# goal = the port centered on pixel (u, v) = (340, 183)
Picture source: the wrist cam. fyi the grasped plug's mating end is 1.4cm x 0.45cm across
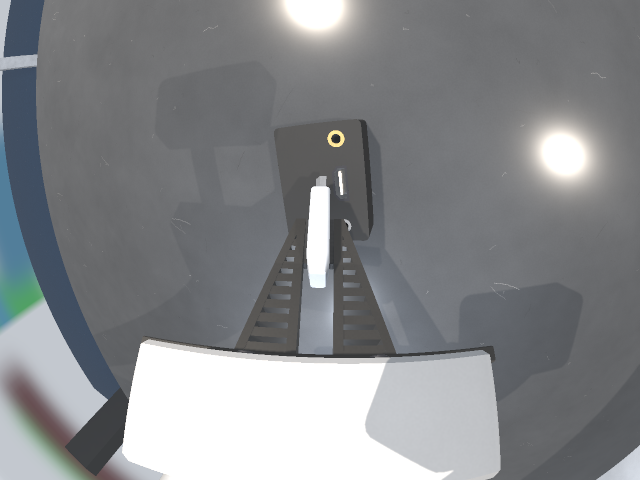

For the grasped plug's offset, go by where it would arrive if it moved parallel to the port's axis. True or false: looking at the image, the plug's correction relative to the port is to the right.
True
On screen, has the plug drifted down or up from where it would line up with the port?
Down
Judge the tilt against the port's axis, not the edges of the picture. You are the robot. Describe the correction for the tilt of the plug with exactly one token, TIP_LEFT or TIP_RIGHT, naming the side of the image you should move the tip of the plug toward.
TIP_RIGHT
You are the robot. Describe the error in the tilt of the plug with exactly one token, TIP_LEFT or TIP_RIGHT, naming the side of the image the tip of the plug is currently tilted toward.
TIP_LEFT
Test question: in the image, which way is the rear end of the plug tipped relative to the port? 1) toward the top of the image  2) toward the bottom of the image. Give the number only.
2
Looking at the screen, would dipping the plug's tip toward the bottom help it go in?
Yes
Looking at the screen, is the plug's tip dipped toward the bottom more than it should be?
No
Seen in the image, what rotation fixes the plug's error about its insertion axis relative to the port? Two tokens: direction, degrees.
anticlockwise 11
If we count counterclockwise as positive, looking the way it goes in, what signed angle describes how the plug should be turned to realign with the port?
11°
